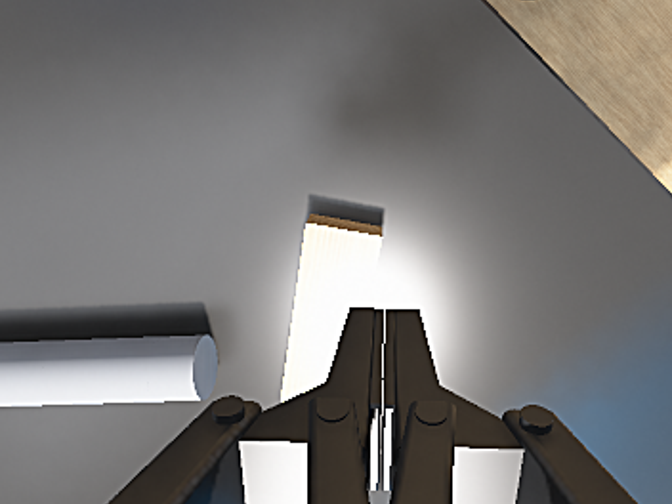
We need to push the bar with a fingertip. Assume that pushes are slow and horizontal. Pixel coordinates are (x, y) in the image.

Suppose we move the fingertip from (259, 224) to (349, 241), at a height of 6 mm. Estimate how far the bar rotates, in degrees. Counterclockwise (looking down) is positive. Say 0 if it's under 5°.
-24
